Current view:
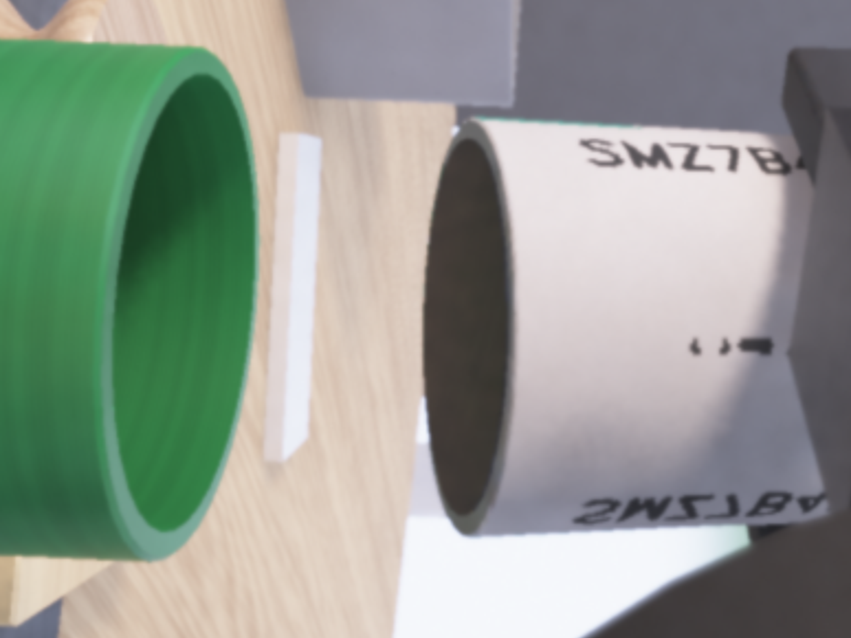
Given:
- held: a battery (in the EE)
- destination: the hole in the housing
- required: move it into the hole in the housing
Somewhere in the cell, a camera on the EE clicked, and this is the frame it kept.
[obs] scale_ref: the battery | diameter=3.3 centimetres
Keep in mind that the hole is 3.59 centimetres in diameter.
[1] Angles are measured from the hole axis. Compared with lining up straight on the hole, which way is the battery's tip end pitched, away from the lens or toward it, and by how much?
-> Toward the lens, 17°

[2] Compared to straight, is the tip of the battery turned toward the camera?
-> Yes

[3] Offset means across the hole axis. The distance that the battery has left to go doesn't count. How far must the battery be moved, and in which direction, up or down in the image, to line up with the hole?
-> 1.2 mm up

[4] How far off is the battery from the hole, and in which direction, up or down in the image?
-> 1.2 mm down

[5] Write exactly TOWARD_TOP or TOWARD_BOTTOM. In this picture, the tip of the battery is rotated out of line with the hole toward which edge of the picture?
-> TOWARD_BOTTOM

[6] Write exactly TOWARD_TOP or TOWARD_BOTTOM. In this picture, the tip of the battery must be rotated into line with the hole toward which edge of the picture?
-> TOWARD_TOP

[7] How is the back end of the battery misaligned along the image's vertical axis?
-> Tilted up
